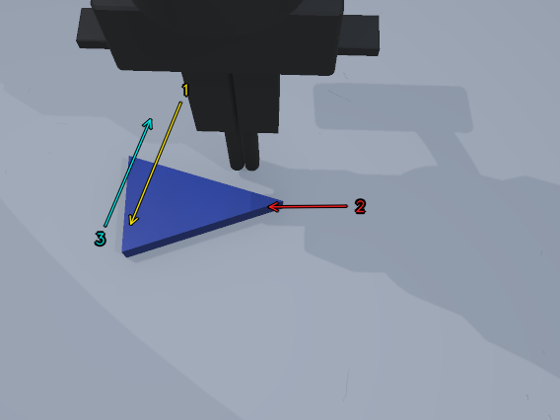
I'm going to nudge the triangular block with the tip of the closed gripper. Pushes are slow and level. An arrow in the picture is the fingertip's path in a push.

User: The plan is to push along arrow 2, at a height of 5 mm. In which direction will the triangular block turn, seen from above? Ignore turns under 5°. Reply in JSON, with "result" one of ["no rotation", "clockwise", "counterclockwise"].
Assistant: {"result": "no rotation"}
